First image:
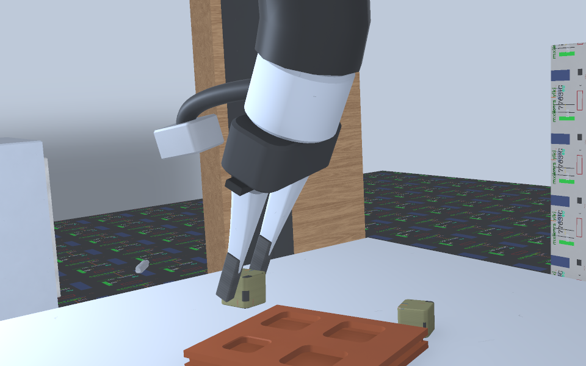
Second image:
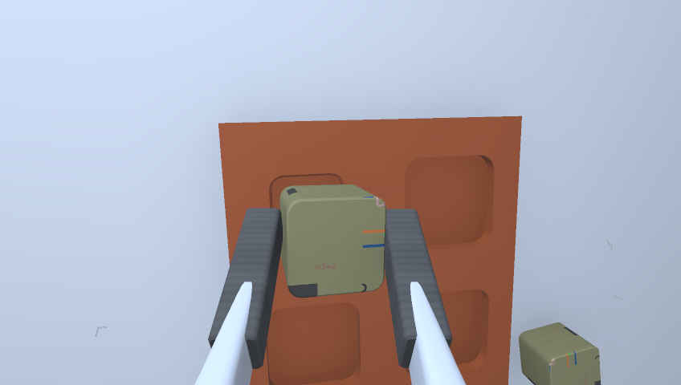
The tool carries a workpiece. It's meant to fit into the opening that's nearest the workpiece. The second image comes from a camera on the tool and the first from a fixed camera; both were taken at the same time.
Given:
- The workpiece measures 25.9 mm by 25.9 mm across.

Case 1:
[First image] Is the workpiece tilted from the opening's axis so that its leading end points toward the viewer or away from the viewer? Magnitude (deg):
toward, 3 degrees
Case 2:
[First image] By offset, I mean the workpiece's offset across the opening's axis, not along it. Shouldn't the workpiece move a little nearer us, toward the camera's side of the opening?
Yes
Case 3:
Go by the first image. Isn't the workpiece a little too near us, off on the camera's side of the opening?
No
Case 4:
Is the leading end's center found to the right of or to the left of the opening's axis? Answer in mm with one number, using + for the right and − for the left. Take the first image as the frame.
-0.6
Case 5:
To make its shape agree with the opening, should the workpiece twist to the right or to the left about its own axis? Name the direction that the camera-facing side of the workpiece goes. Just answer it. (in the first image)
right
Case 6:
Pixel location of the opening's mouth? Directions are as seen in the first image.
[247, 344]
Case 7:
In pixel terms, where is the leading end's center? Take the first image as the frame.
[243, 303]
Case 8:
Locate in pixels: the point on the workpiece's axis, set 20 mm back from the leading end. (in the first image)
[243, 277]
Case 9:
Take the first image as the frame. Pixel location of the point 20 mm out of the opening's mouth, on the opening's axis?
[245, 318]
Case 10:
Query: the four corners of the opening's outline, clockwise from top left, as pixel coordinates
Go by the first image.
[220, 347], [243, 335], [273, 340], [250, 353]
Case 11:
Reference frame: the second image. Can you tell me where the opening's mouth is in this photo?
[308, 211]
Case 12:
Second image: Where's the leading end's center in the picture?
[321, 225]
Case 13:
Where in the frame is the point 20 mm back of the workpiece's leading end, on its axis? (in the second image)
[335, 243]
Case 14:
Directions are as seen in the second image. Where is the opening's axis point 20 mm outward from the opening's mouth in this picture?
[313, 223]
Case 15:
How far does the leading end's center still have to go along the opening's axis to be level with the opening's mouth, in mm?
31.3 mm
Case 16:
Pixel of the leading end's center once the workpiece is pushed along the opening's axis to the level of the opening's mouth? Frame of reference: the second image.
[313, 206]
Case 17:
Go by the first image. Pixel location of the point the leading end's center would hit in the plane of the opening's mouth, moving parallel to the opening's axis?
[246, 342]
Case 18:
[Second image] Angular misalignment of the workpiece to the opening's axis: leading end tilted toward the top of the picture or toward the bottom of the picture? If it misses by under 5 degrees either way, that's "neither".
neither
